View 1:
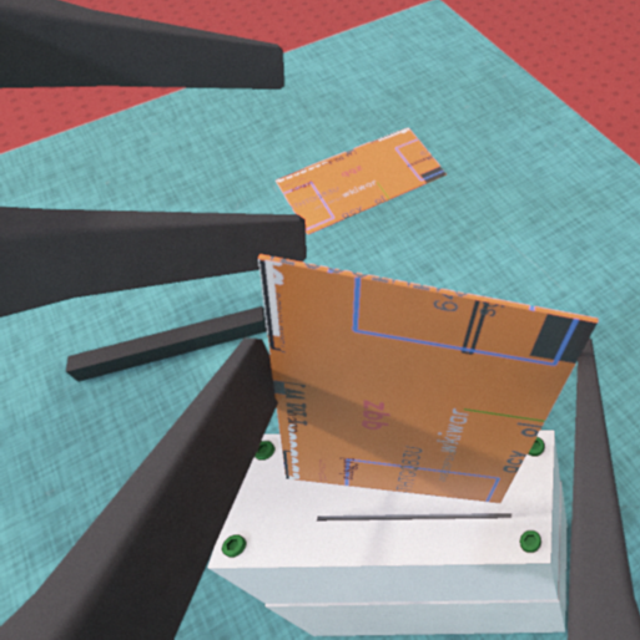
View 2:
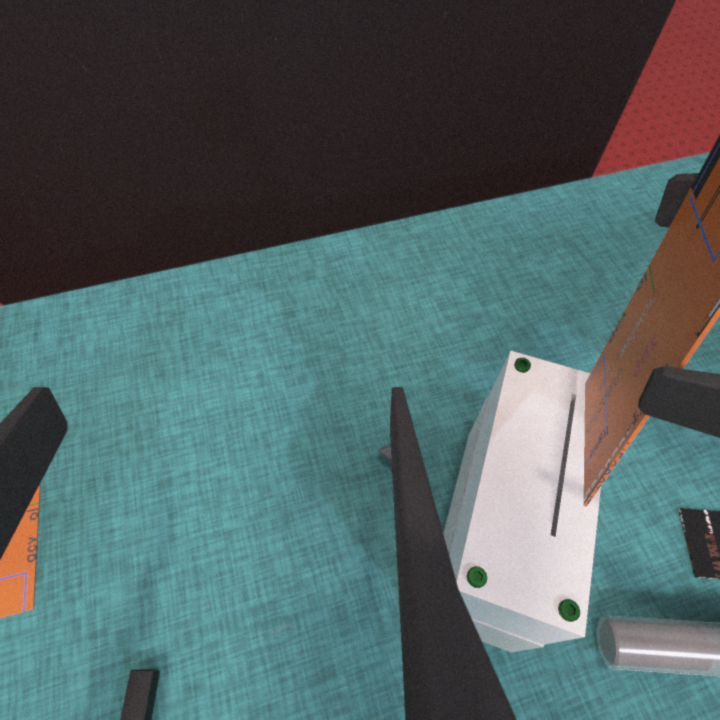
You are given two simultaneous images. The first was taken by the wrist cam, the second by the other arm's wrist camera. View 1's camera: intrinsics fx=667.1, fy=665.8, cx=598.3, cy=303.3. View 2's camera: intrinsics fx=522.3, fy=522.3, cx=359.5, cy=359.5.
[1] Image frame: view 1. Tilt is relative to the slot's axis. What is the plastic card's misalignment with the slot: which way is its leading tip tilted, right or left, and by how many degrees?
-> Left, 17.8 degrees

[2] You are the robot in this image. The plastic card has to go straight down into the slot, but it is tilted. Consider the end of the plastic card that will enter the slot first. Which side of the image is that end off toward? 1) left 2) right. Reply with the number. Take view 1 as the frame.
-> 1
